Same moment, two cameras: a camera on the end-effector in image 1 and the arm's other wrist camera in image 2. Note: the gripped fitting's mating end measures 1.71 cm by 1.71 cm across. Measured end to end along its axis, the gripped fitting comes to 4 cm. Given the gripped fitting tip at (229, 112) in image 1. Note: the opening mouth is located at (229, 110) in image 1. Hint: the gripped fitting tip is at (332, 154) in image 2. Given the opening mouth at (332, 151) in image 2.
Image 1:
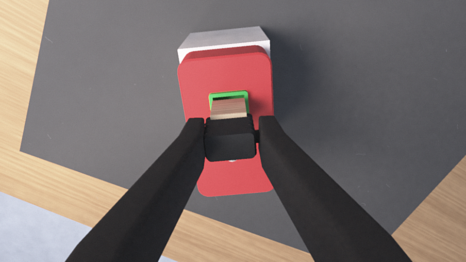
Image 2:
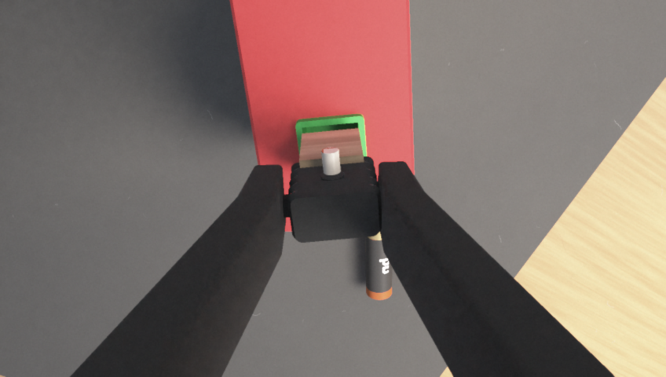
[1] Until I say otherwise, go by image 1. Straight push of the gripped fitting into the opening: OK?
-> Yes. It's lined up and straight, so slide it straight in.
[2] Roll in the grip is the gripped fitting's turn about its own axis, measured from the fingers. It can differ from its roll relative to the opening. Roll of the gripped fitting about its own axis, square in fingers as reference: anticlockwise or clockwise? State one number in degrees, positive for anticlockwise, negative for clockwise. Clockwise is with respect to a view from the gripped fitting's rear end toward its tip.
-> +4
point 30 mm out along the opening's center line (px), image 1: (230, 135)
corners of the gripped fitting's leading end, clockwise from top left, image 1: (214, 101), (242, 98), (244, 123), (218, 125)
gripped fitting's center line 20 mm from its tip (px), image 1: (229, 128)
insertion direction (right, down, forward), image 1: [-0.01, -0.44, 0.90]
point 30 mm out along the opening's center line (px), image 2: (334, 194)
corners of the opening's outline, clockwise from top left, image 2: (301, 127), (358, 122), (362, 173), (308, 178)
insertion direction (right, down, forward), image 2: [-0.02, -0.44, 0.90]
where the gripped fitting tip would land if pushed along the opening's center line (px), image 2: (332, 151)
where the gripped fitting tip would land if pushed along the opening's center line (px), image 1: (229, 110)
